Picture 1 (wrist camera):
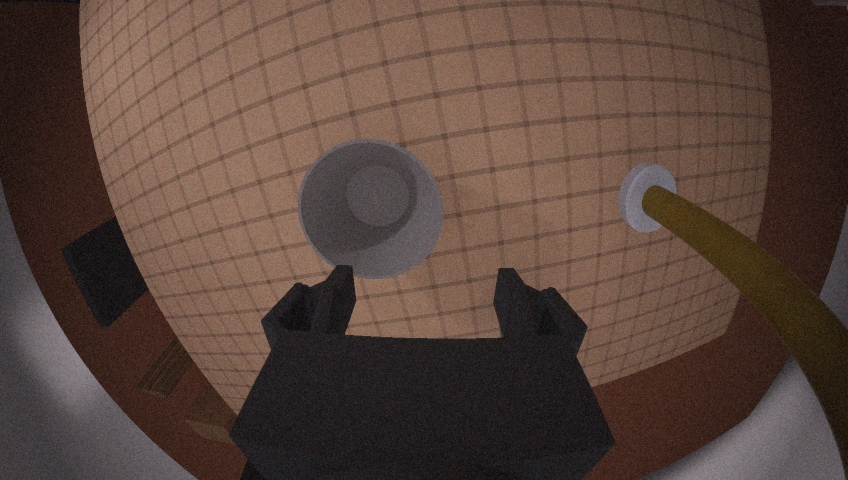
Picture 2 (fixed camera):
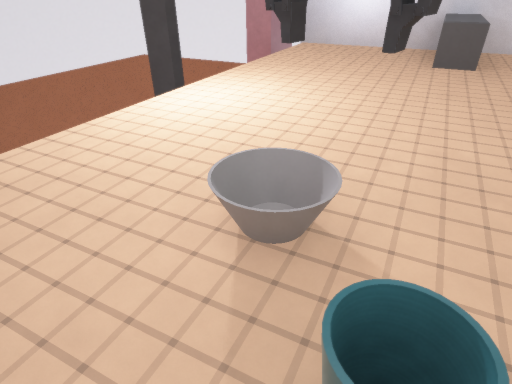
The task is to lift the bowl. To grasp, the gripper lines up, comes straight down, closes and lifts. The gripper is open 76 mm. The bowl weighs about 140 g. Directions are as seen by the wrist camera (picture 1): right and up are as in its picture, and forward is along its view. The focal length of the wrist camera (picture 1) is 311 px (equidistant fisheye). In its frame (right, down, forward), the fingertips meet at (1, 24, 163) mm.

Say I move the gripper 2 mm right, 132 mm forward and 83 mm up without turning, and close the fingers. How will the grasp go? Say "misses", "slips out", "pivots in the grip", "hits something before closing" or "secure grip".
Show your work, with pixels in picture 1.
Open fingertips: (387, 178) and (465, 179)
Their height above the table: 35 mm
Way in: clear.
The fingers overlap it by 27 mm from their tips.
Width at the pads: 30 mm
Once gripped, the pads press on it about 20° from head-on.
Weight: about 140 g
Center of mass: (373, 203), 60 mm horizontally from the middle of where it's gripped
That's more twist than the pads can resist.
Answer: pivots in the grip

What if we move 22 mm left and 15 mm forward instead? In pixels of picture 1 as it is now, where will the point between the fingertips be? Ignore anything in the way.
(387, 282)

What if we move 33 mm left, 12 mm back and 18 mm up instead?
(358, 252)

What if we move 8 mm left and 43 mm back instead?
(403, 301)

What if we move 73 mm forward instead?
(424, 272)

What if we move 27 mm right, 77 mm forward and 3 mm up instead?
(458, 267)

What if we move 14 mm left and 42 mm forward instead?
(403, 276)

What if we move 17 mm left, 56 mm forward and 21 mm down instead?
(400, 303)

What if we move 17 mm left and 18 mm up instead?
(393, 251)
